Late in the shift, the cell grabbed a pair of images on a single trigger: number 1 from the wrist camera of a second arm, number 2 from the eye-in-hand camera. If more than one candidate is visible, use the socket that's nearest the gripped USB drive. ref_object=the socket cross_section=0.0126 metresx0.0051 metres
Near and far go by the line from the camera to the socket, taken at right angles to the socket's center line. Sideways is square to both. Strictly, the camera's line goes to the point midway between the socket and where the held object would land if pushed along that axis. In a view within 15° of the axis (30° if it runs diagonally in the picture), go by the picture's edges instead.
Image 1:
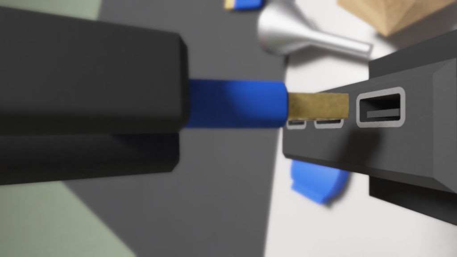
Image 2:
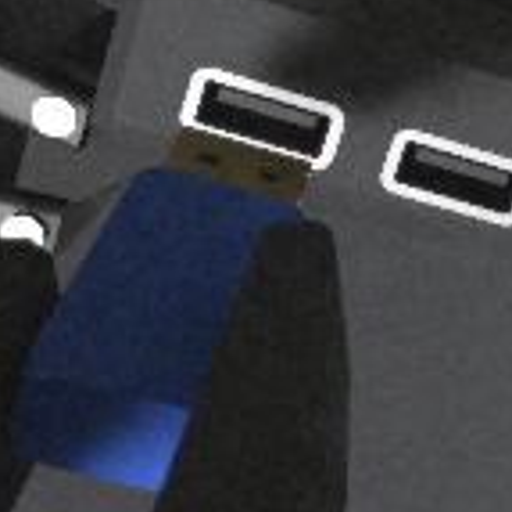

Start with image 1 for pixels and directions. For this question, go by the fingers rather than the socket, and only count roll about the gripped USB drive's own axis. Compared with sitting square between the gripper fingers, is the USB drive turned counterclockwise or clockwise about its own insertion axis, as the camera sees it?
Clockwise
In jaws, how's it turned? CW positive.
+22.1°
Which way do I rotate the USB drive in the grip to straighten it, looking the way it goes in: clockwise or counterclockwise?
counterclockwise
